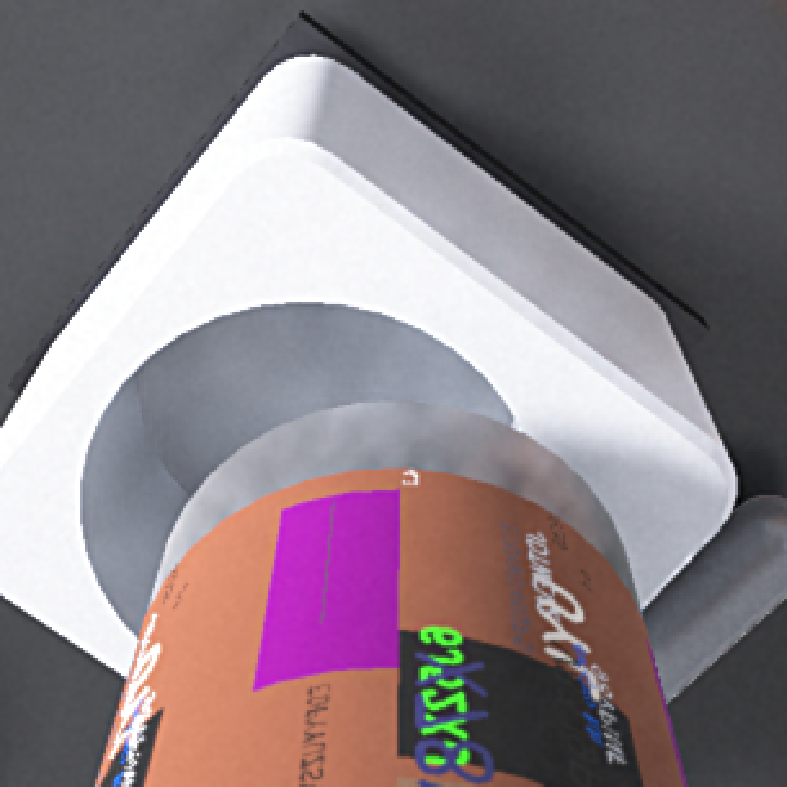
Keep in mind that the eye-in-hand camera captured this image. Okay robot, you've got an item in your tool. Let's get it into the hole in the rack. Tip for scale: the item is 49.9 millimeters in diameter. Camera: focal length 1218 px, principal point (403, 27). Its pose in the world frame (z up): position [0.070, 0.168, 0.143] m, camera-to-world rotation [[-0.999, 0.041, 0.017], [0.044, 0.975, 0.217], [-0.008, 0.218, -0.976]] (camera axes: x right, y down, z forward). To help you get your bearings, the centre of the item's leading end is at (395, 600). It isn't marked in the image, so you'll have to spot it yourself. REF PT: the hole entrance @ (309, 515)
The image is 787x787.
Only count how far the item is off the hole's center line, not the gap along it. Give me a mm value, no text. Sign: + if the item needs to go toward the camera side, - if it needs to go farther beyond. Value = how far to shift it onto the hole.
4.1

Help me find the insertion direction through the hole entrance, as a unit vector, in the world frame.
[0.00, 0.00, -1.00]

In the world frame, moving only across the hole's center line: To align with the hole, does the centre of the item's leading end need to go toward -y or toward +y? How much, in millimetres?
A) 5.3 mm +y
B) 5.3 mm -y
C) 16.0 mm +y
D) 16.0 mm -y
B

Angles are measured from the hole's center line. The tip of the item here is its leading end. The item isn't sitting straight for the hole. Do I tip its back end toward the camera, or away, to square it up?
Toward
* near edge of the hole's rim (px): (324, 302)
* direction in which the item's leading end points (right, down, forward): [0.00, -0.25, 0.97]
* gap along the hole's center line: 7.7 mm
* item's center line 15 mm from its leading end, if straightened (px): (393, 708)
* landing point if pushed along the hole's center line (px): (396, 554)
